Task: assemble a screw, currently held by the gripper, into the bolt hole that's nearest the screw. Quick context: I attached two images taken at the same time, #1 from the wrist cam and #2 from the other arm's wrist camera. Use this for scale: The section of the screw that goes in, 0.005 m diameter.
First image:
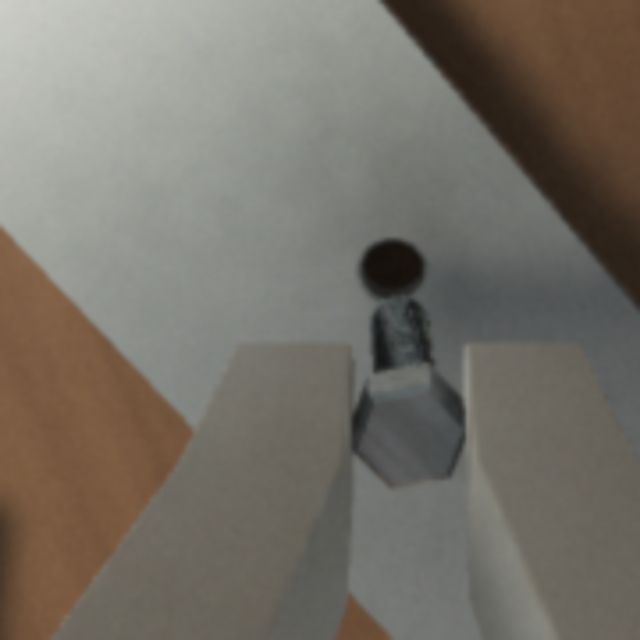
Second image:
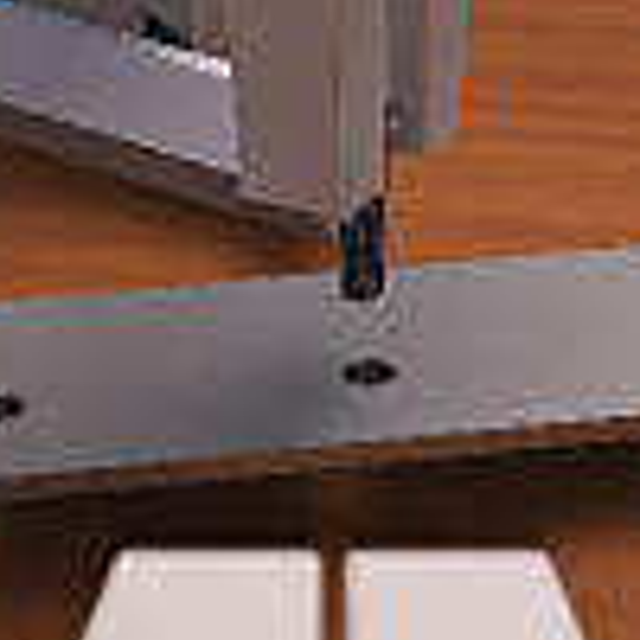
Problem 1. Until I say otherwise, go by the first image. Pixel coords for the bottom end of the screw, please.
(399, 321)
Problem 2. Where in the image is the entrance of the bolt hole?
(392, 271)
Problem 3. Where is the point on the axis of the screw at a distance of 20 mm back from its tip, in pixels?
(410, 435)
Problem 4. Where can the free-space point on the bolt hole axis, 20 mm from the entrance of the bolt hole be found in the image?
(390, 375)
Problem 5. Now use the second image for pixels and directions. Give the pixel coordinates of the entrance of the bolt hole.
(368, 371)
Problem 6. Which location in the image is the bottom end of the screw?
(362, 292)
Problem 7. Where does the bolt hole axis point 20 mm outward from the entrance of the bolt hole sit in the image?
(369, 194)
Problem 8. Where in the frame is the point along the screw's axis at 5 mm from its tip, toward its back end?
(361, 248)
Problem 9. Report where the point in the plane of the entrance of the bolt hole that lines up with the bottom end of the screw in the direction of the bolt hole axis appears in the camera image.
(361, 372)
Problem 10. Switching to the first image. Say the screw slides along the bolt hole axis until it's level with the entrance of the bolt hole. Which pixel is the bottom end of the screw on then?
(400, 277)
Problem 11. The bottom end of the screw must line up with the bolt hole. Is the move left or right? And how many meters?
left, 0.0007 m
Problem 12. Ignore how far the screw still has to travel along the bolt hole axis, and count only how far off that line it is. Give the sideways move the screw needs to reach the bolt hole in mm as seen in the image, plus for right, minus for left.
-0.7 mm
